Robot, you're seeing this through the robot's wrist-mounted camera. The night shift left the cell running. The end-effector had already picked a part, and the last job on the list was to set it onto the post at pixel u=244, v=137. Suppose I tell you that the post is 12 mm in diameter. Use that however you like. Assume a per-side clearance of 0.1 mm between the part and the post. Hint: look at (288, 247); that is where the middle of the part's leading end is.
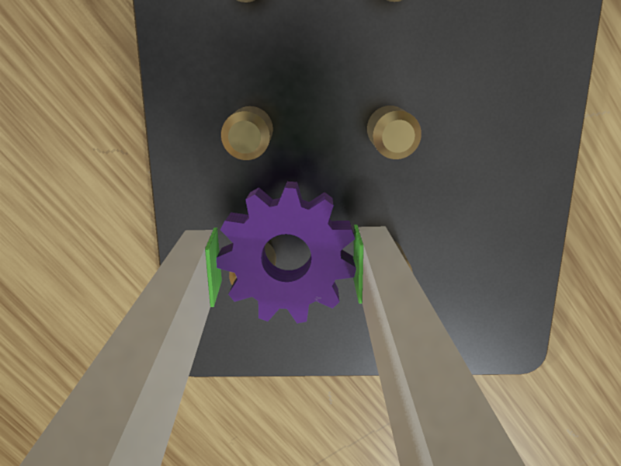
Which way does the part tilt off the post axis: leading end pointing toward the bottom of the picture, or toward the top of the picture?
down
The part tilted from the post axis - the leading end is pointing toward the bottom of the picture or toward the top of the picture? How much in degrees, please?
down, 4°
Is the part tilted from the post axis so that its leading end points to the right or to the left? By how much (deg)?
right, 1°
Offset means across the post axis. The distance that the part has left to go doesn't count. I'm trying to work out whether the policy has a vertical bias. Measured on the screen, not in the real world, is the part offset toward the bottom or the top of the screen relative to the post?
Bottom
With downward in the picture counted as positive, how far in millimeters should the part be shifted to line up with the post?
-28.3 mm
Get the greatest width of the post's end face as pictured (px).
33 px
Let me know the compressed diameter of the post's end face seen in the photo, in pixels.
32 px
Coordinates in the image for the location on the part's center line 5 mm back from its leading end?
(287, 253)
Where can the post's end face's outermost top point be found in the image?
(243, 120)
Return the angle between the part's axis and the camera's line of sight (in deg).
17°
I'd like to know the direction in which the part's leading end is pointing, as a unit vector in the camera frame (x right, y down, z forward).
[0.01, -0.26, 0.97]
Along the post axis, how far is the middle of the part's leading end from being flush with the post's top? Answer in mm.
Hard to tell from nearly end-on: about 0 to 3 mm. A look from the side would help.
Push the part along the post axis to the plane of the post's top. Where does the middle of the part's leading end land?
(288, 245)
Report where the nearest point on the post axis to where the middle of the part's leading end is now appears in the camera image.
(243, 138)
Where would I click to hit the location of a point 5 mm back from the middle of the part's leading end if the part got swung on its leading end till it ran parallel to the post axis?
(287, 254)
